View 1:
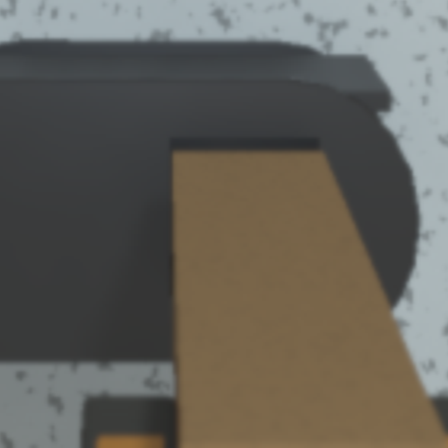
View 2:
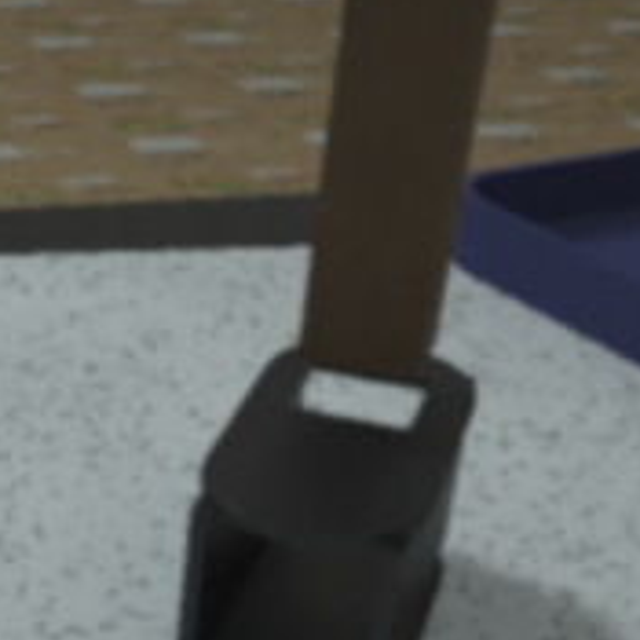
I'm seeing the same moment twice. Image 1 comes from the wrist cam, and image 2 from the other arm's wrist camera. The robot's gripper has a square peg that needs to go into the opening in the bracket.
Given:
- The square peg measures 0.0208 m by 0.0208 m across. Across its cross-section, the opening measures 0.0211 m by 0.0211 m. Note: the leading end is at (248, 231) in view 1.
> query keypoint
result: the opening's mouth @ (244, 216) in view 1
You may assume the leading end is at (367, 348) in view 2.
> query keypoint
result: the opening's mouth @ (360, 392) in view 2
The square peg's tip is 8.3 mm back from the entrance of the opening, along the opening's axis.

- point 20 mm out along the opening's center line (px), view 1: (251, 254)
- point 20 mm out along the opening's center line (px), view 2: (376, 285)
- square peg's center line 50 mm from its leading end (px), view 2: (413, 57)
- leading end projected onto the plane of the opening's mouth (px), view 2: (360, 392)

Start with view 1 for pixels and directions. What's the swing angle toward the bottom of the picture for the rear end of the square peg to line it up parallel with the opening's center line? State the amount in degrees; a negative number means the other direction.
0
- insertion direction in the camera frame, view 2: [-0.05, 0.84, 0.55]
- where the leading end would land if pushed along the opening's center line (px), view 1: (245, 216)
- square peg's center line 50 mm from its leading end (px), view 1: (271, 351)
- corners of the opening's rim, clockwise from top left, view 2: (315, 359), (430, 380), (408, 428), (288, 404)
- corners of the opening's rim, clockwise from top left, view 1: (170, 138), (318, 138), (320, 295), (170, 295)

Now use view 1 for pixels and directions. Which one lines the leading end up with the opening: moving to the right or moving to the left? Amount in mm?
left, 0.1 mm
